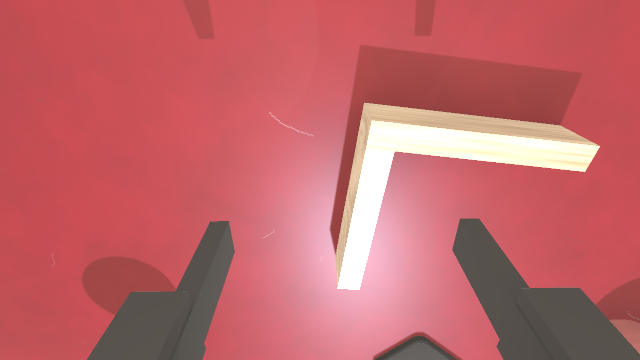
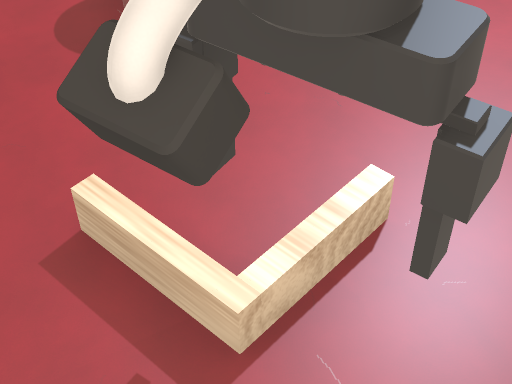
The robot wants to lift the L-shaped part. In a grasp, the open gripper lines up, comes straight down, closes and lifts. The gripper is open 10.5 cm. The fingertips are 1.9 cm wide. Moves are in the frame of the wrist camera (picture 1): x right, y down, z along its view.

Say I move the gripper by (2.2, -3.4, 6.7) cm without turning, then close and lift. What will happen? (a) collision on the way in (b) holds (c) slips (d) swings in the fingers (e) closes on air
b

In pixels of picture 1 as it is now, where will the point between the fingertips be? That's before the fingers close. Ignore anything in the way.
(368, 169)
